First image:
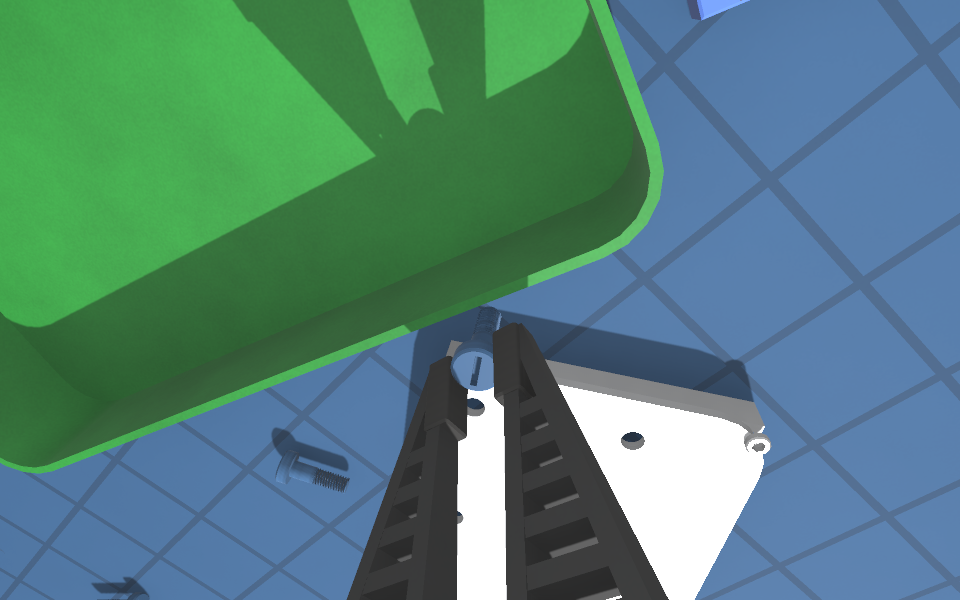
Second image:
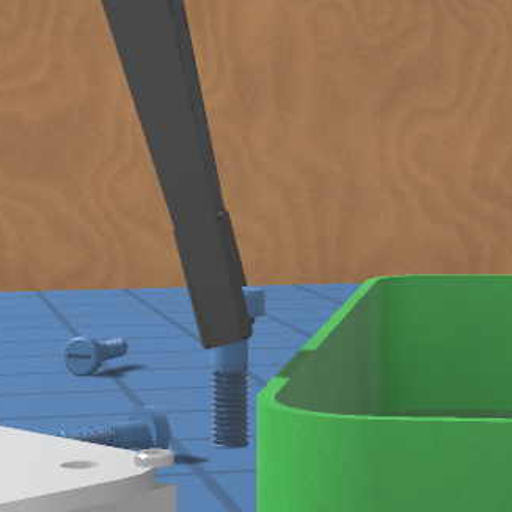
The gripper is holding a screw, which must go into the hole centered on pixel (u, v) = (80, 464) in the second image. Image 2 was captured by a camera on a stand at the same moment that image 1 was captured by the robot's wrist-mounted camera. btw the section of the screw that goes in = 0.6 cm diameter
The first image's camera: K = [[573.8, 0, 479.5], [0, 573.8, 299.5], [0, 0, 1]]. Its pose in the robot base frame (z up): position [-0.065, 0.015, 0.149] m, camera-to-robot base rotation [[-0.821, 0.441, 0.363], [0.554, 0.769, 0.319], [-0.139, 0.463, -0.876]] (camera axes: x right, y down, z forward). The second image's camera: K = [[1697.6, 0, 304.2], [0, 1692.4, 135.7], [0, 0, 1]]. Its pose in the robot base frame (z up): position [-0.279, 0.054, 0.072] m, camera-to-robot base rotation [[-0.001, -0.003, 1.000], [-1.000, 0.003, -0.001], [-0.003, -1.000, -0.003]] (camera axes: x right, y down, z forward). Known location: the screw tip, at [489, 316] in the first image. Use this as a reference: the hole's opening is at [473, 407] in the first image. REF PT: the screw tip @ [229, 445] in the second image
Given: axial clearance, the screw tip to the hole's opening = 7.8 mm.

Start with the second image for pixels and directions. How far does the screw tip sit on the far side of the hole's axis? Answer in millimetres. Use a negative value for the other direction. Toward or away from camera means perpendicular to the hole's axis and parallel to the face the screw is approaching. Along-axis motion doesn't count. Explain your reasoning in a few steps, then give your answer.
The second image: tip at [229, 445], hole at [80, 464]
The first image: tip at [489, 316], hole at [473, 407]
Let g be the gap along the axis, d the offset away from the second image's camera, and s the offset to the right in the second image
s ≈ 24.4 mm
In the second image it looks 2.3 mm out along the axis: 0.98 g + 0.19 d - 0.01 s = 2.3
In the first image it looks -1.3 mm across the axis (right is positive): -0.64 d - 0.77 s = -1.3
Solving: g = 7.9 mm, d = -27.3 mm
Answer: -27.3

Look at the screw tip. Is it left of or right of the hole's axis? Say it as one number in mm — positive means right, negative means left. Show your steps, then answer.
Tip at [229, 445], hole at [80, 464]
Gap along the axis ≈ 7.8 mm
Pushed straight in, it lands at [230, 495]
Its miss has a component of 149.0 px right
Scale that way ≈ 6.1 px/mm
Offset = 149.0 / 6.1 = 24.4 mm
Answer: 24.4
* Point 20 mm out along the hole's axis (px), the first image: [462, 454]
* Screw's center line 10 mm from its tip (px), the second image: [229, 382]
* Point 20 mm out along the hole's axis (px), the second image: [80, 348]
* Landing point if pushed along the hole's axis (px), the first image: [493, 301]
